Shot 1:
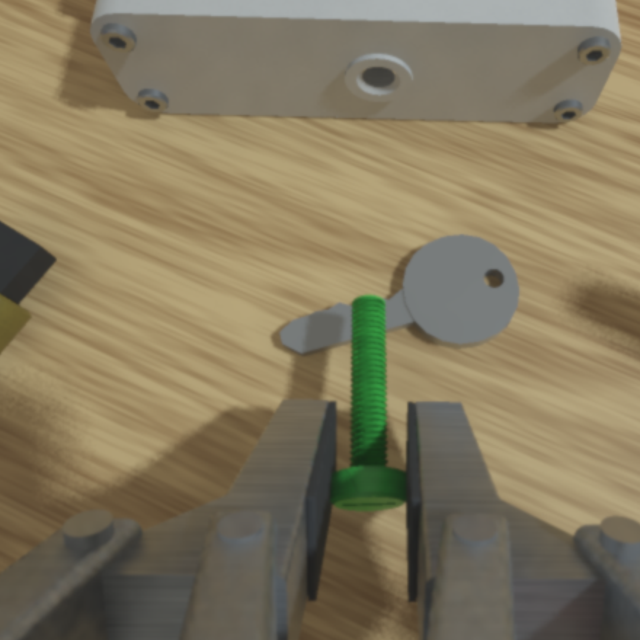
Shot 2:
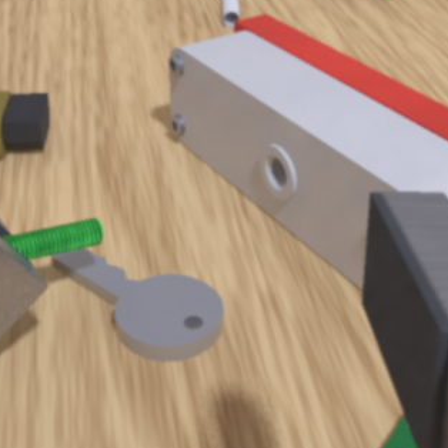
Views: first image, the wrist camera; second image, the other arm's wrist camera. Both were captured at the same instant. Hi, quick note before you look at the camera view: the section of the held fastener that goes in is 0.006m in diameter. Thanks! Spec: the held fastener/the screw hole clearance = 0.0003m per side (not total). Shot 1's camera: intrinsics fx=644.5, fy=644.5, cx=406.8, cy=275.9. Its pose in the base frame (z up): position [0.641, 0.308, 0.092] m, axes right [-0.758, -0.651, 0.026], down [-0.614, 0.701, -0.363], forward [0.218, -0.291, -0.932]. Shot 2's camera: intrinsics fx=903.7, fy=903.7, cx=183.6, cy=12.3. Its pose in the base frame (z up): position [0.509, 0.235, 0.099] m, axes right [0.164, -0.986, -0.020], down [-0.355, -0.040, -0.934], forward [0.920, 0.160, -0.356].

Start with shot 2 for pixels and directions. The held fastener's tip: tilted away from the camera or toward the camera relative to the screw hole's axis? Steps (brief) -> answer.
Tip at (97, 230)
10 mm back along its center line: (55, 240)
If it were straight, that would be at (54, 245)
The difference has a component of 1.7 px toward the camera
At about 1.39 px/mm, that's 1.7 / 1.39 = 1.2 mm
Its back end leans asin(1.2 / 10) = 7° that way, so its tip points away from the camera
Answer: Away
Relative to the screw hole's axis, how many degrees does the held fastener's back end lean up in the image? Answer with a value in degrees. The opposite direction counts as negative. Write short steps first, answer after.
Tip at (97, 230)
10 mm back along its center line: (55, 240)
If it were straight, that would be at (54, 245)
The difference has a component of 5.0 px up in the image
At about 4.88 px/mm, that's 5.0 / 4.88 = 1.0 mm
Its back end leans asin(1.0 / 10) = 6° that way, so its tip points down in the image
Answer: 6
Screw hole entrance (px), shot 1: (378, 81)
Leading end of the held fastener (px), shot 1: (368, 302)
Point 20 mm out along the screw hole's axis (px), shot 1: (375, 168)
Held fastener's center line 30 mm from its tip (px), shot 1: (369, 480)
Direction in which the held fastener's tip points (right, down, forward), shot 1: [-0.03, -0.86, 0.50]
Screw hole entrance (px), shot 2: (275, 172)
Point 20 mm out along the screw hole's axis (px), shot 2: (204, 197)
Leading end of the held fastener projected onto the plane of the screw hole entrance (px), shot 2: (274, 170)
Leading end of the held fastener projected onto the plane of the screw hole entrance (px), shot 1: (376, 79)
